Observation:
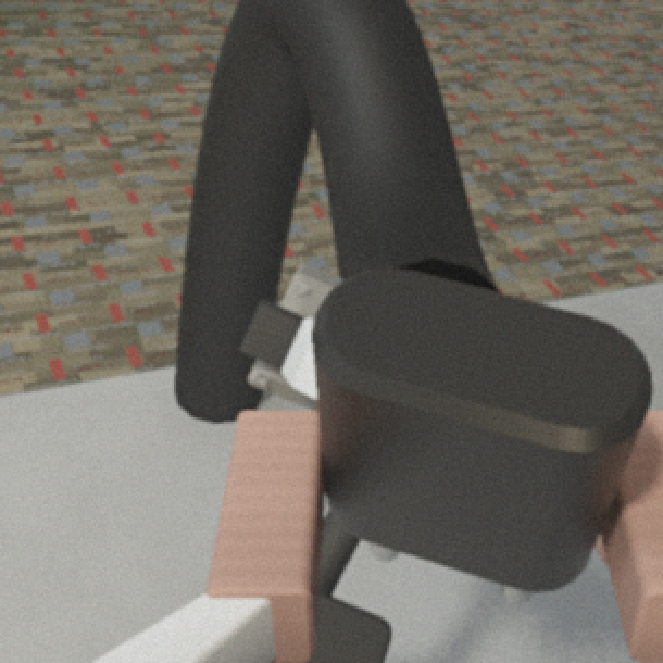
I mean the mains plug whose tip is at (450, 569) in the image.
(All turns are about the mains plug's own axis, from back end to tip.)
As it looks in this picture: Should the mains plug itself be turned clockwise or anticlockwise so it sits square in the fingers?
Anticlockwise

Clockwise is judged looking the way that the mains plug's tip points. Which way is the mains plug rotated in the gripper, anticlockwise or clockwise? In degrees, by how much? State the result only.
18° clockwise

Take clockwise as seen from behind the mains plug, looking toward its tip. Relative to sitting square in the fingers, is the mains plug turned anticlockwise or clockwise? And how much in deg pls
18° clockwise

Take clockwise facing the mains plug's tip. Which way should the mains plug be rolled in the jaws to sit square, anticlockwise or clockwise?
Clockwise
